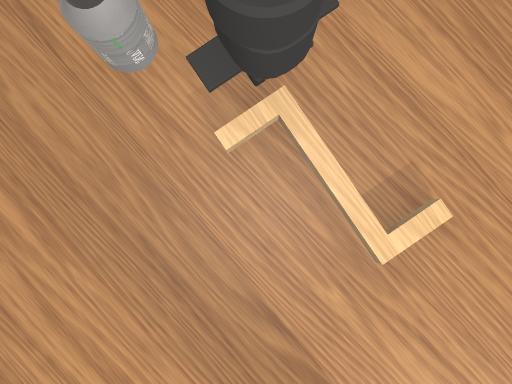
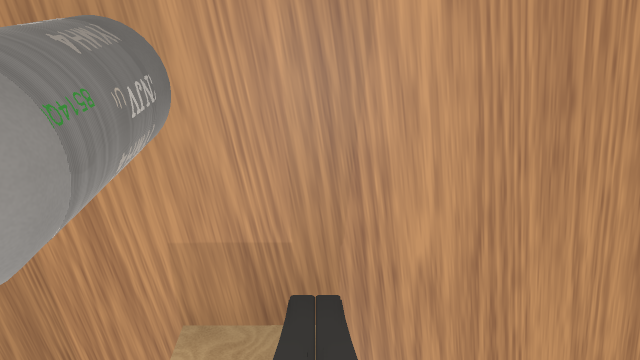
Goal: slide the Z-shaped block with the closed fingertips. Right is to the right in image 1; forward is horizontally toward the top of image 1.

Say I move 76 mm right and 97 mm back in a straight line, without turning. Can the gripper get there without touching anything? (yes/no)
no
